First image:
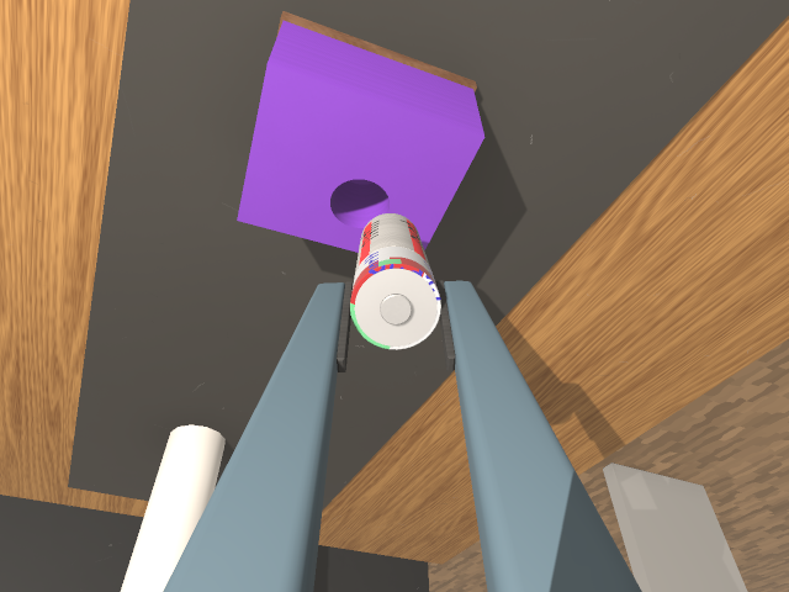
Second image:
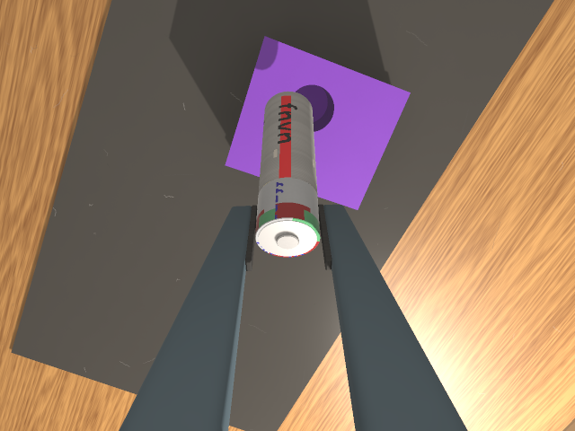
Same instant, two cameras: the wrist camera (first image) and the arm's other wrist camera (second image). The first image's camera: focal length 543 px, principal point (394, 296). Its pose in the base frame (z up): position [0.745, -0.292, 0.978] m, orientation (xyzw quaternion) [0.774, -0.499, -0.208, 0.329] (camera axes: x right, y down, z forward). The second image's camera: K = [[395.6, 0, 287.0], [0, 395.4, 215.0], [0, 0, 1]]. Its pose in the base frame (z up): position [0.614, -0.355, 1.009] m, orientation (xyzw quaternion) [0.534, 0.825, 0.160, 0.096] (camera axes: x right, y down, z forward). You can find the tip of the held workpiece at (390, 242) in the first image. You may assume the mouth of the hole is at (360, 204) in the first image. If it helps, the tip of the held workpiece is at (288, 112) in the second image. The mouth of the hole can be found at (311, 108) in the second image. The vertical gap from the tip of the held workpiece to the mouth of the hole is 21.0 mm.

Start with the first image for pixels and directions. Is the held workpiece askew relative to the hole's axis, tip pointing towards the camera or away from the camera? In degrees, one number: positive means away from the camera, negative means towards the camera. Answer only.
28
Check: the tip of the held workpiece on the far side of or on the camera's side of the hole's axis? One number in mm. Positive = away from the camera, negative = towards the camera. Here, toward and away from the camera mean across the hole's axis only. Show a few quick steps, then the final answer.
Tip at (390, 242), hole at (360, 204)
Gap along the axis ≈ 21.0 mm
Pushed straight in, it lands at (390, 206)
Its miss has a component of 1.1 px away from the camera
Scale that way ≈ 2.16 px/mm
Offset = 1.1 / 2.16 = 0.5 mm
Answer: 0.5
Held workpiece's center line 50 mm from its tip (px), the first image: (393, 283)
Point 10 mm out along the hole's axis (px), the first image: (358, 221)
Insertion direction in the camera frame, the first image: [-0.01, -0.72, 0.70]
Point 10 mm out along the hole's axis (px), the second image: (312, 111)
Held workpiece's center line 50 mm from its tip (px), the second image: (287, 194)
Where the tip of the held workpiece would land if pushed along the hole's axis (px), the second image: (287, 106)
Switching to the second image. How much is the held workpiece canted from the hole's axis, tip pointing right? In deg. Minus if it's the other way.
1
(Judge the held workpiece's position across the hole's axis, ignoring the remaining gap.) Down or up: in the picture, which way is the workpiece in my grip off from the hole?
up
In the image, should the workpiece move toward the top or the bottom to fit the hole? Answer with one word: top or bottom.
bottom
